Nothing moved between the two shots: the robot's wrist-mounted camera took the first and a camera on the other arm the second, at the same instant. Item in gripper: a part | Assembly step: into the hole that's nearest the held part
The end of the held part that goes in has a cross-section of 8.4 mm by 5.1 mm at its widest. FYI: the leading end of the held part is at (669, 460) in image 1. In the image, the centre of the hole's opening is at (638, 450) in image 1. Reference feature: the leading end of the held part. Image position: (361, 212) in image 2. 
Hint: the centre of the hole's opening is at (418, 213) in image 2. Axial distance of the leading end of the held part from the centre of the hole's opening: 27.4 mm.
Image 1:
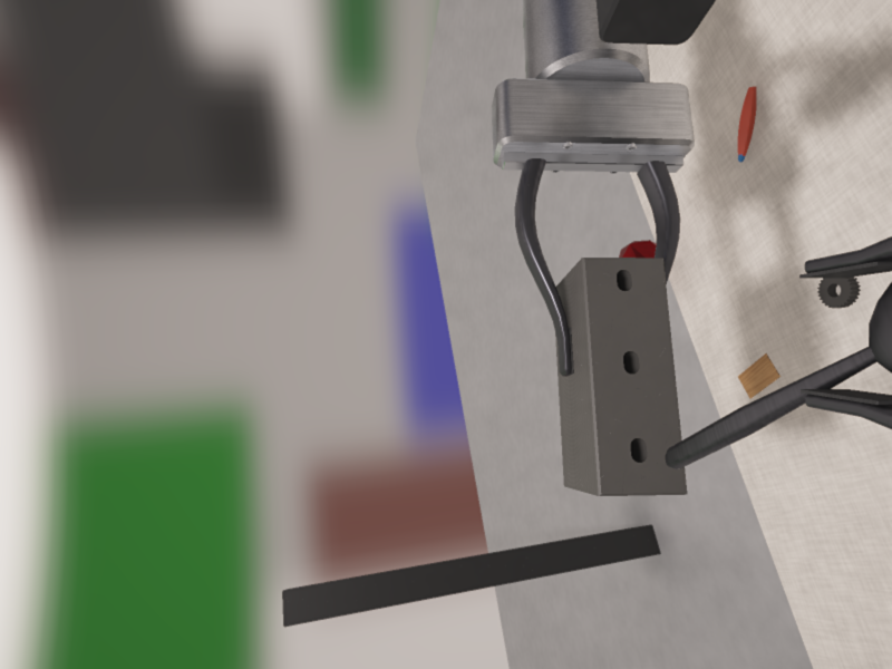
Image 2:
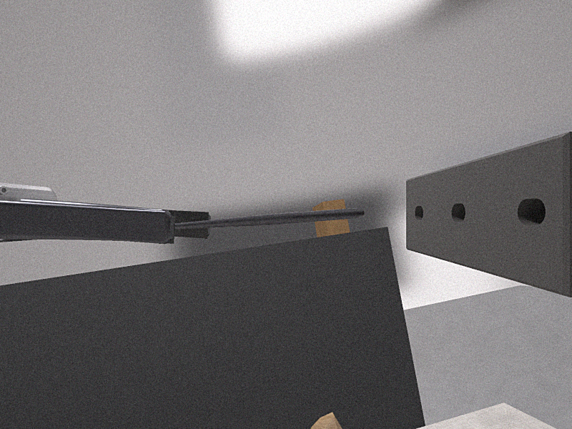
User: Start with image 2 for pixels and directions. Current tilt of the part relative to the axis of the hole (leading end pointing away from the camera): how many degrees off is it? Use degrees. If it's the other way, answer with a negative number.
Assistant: +16
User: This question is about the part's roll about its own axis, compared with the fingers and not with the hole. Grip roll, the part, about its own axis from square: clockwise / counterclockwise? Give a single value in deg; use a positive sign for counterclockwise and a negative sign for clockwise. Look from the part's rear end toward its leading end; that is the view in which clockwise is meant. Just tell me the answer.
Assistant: -2
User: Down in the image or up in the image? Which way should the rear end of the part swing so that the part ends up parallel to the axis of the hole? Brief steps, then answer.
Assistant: Leading end at (361, 212)
50 mm back along its center line: (265, 219)
If it were straight, that would be at (262, 212)
The difference has a component of 6.8 px down in the image
At about 2.06 px/mm, that's 6.8 / 2.06 = 3.3 mm
Its rear end leans asin(3.3 / 50) = 4° that way, so its leading end points up in the image
So: Up
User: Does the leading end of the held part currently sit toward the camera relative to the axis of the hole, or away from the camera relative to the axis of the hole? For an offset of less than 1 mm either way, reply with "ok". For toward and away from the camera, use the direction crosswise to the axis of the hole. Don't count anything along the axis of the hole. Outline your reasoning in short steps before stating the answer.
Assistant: Image 2: leading end at (361, 212), hole at (418, 213)
Image 1: leading end at (669, 460), hole at (638, 450)
Let g be the gap along the axis, d the offset away from image 2's camera, and s the offset downward in image 2
s ≈ -0.2 mm
In image 2 it looks 26.8 mm out along the axis: 0.93 g + 0.36 d = 26.8
In image 1 it looks 3.6 mm across the axis (down is positive): 1.0 d - 0.04 s = 3.6
Solving: g = 27.4 mm, d = 3.6 mm
So: Away
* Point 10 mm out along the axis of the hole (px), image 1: (648, 450)
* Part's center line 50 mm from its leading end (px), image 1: (753, 416)
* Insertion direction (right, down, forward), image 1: [-0.06, 0.20, 0.98]
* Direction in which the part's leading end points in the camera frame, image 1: [-0.12, 0.47, 0.87]
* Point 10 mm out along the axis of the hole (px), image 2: (398, 213)
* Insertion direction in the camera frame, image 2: [1.00, 0.00, 0.00]
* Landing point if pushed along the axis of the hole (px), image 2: (416, 212)
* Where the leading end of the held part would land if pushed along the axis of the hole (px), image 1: (639, 458)
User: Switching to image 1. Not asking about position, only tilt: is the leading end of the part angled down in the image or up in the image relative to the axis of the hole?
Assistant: Down
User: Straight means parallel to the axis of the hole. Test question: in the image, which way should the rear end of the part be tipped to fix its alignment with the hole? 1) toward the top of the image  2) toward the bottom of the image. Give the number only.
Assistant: 2
